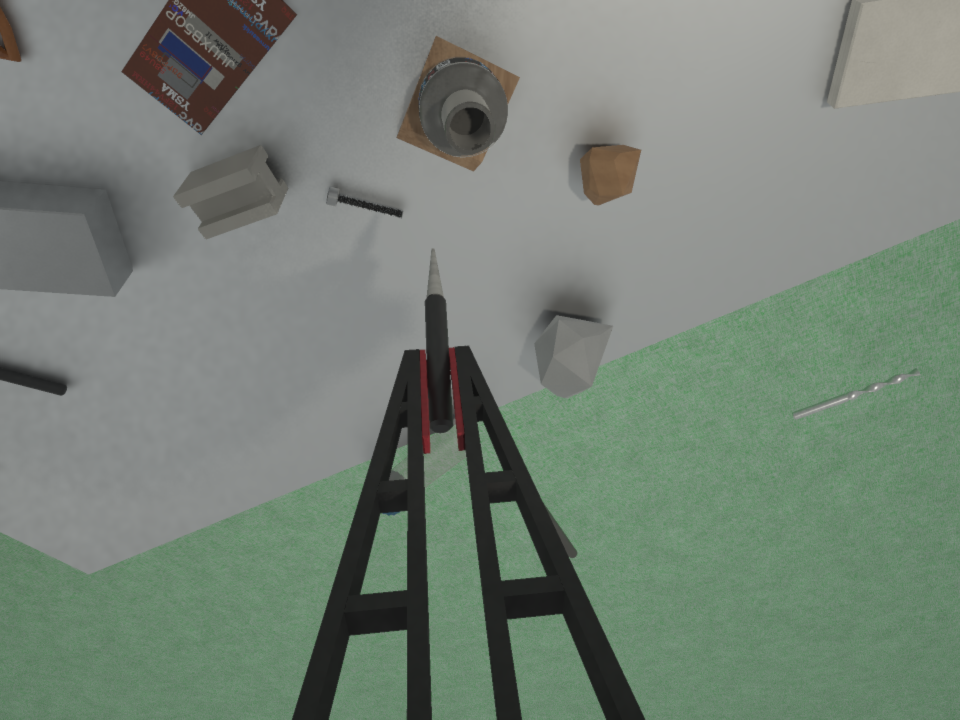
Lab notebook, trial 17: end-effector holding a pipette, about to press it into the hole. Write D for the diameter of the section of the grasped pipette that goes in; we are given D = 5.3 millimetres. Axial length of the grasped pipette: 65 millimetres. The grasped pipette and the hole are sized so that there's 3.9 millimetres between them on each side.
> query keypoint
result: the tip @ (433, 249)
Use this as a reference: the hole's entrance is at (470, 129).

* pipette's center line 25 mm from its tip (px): (435, 310)
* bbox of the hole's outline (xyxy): [449, 107, 490, 150]
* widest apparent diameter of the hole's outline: 43 px
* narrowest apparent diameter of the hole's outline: 41 px
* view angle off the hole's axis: 13°
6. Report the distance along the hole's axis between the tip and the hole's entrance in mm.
Unclear from nearly end-on: about 15 to 37 mm. A look from the side would help.
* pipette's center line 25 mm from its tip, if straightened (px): (436, 284)
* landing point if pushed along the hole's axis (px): (430, 224)
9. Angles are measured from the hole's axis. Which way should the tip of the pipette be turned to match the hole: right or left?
Left
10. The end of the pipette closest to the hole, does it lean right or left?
It leans right.
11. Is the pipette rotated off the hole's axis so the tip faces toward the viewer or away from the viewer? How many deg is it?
21° toward
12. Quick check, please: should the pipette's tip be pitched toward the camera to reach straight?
No
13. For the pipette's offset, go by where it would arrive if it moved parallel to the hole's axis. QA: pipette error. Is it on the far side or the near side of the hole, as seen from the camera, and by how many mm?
Far side, 28 mm
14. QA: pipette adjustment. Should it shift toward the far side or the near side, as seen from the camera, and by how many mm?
Near side, 28 mm
